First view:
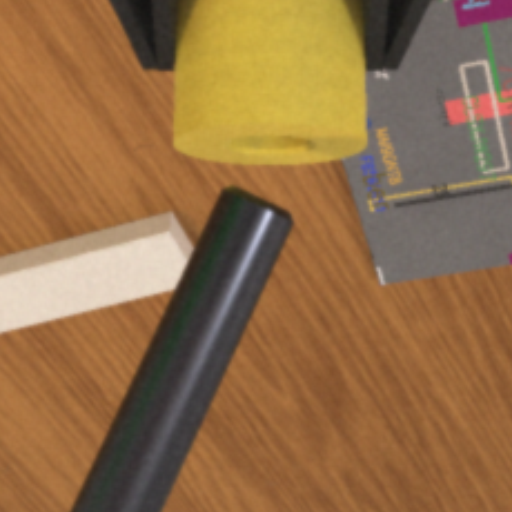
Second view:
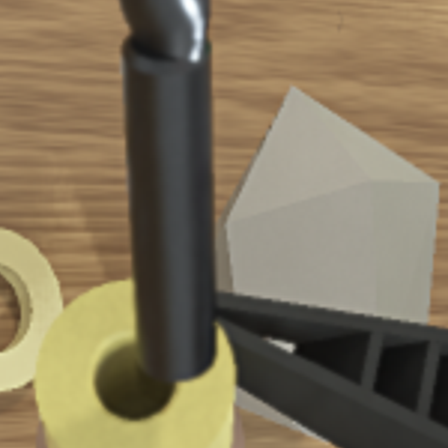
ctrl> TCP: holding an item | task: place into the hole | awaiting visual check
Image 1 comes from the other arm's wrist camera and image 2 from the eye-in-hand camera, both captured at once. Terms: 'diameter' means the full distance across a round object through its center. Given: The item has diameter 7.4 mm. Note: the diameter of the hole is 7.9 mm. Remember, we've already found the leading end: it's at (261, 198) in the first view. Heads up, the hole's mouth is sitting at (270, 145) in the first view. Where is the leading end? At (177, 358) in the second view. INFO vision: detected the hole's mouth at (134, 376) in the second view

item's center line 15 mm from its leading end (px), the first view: (190, 351)
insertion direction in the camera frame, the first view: [0.01, -0.94, 0.33]
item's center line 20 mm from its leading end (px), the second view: (170, 181)
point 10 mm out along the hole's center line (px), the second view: (131, 339)
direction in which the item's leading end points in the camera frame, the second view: [0.05, 0.89, 0.46]
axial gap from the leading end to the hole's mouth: 6 mm
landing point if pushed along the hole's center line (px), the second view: (177, 379)
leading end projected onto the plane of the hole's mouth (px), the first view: (261, 136)

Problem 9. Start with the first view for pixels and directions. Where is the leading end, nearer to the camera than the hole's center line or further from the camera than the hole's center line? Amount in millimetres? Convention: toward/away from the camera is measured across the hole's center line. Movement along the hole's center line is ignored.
4 mm nearer

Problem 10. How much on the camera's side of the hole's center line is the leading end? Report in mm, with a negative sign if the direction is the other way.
4

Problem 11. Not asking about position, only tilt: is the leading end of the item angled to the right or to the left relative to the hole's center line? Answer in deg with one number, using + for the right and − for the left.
25

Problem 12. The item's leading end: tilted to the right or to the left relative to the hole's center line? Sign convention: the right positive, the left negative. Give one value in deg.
25

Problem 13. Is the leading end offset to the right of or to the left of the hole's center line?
left

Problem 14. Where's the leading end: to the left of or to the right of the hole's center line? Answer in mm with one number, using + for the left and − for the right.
1

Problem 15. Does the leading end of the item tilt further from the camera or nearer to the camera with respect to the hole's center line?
nearer

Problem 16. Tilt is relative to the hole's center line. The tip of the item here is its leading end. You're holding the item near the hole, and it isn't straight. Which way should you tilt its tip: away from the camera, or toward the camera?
away

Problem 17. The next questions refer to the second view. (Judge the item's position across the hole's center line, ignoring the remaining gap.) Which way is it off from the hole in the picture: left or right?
Right

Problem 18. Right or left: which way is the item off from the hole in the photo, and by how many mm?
Right, 4 mm
